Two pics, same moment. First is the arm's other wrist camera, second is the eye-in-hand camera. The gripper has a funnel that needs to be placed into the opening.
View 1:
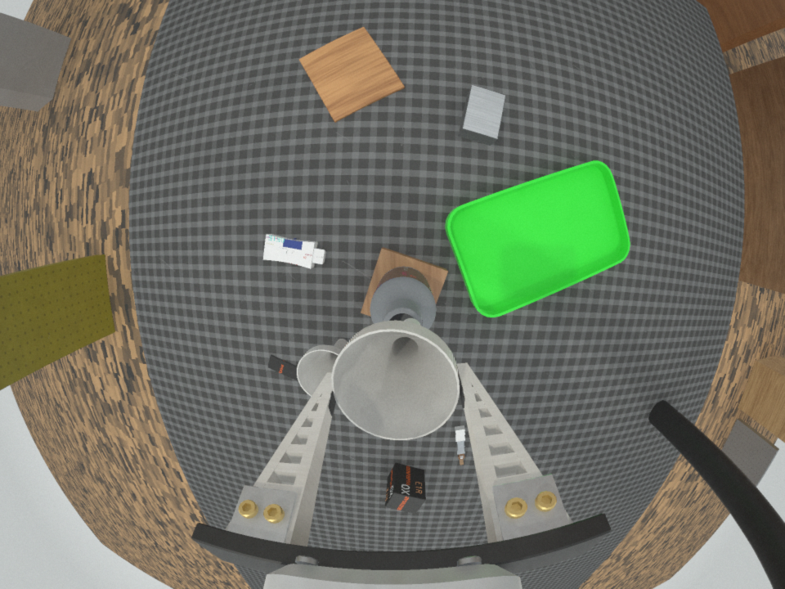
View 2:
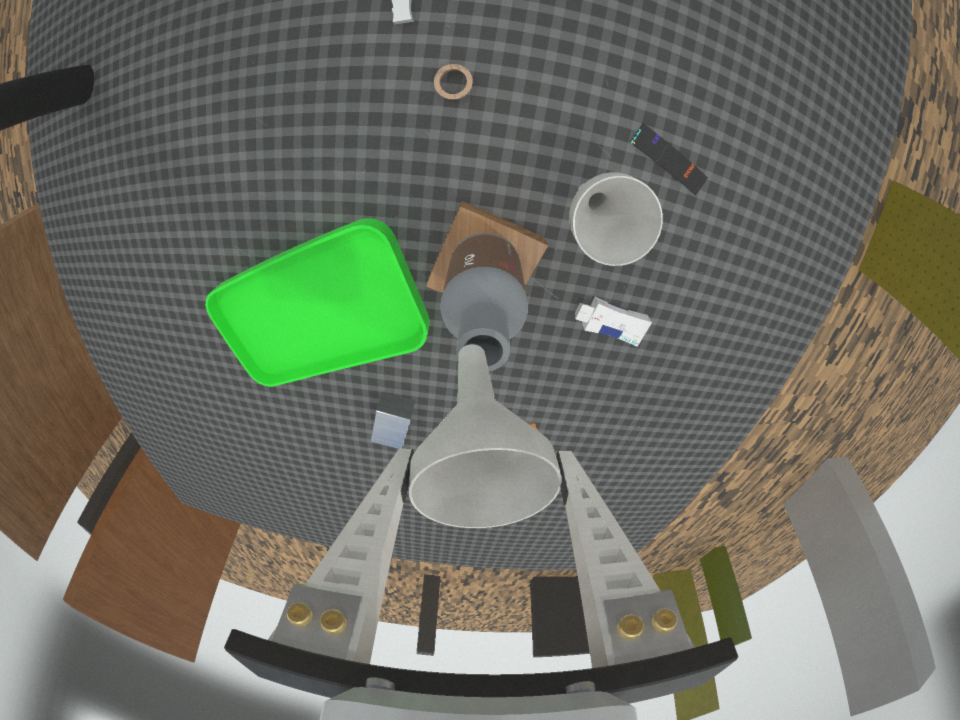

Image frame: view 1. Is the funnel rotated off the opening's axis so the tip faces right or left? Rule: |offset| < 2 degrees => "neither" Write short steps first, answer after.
Tip at x=411, y=327
50 mm back along its center line: x=400, y=365
If it were straight, that would be at x=412, y=365
The difference has a component of 11.7 px left
At about 2.32 px/mm, that's 11.7 / 2.32 = 5.0 mm
Its back end leans asin(5.0 / 50) = 6° that way, so its tip points right
Answer: right
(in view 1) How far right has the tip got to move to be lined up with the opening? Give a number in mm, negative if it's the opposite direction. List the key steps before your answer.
Tip at x=411, y=327, opening at x=402, y=327
Gap along the axis ≈ 2.5 mm
Pushed straight in, it lands at x=410, y=326
Its miss has a component of 8.6 px right
Scale that way ≈ 1.69 px/mm
Offset = 8.6 / 1.69 = 5.1 mm
Answer: -5.1
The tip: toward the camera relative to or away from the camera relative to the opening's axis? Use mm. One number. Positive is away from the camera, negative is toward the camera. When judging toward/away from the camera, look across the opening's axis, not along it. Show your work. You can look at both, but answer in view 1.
View 1: tip at x=411, y=327, opening at x=402, y=327
View 2: tip at x=471, y=355, opening at x=483, y=351
Let g be the gap along the axis, d the offset away from view 1's camera, and s the offset to the right in view 1
s ≈ 5.1 mm
In view 1 it looks -0.1 mm out along the axis: 0.33 g + 0.94 d - 0.04 s = -0.1
In view 2 it looks 1.9 mm out along the axis: 0.59 g - 0.8 d - 0.06 s = 1.9
Solving: g = 2.6 mm, d = -0.8 mm
Answer: -0.8
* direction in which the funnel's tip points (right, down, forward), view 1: [0.15, -0.21, 0.97]
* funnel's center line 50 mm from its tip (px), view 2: x=480, y=442
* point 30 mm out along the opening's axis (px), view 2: x=482, y=396
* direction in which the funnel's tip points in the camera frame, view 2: [-0.08, -0.61, 0.79]
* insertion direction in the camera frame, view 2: [0.02, -0.61, 0.79]
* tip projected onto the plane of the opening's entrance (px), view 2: x=471, y=351
